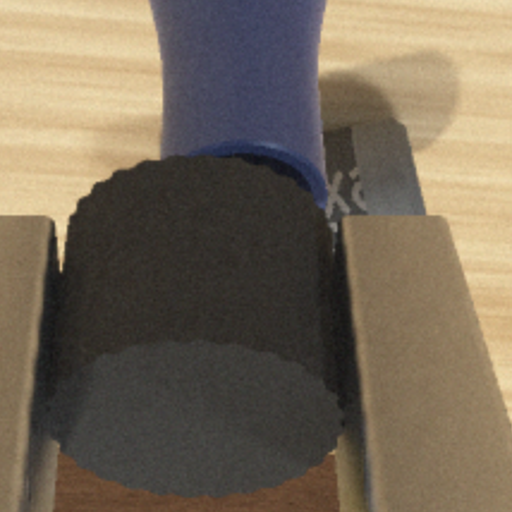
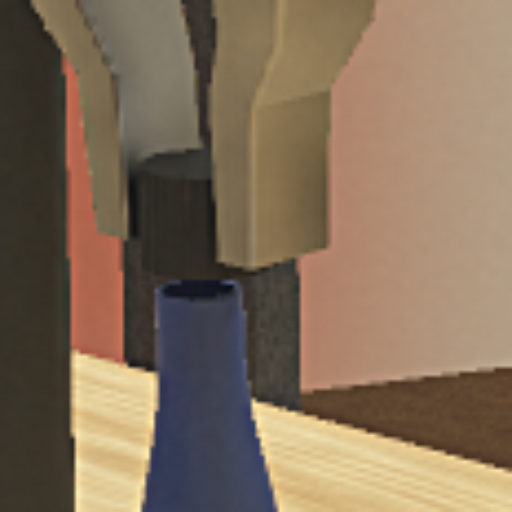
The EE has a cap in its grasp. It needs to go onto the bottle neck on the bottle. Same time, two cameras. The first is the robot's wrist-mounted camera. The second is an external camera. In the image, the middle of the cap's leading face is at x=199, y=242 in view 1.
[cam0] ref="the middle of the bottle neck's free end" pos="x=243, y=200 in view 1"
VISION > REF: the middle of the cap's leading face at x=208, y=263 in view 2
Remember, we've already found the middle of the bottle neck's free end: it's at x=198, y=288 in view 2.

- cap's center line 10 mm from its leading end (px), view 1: x=195, y=380
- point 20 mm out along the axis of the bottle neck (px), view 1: x=250, y=478
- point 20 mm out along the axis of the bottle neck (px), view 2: x=190, y=135
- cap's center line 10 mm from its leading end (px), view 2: x=207, y=186
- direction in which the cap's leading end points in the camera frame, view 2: [-0.01, 0.96, 0.27]
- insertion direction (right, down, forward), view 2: [0.02, 0.96, 0.28]
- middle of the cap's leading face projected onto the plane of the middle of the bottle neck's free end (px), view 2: x=210, y=293
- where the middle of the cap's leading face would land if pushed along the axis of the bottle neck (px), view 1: x=199, y=194

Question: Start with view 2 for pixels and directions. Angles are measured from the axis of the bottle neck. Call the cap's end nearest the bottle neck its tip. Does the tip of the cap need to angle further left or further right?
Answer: Further right

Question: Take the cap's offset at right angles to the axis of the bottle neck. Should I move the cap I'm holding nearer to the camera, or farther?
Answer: I should move it farther.

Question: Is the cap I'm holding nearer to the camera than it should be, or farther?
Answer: It's nearer than it should be.
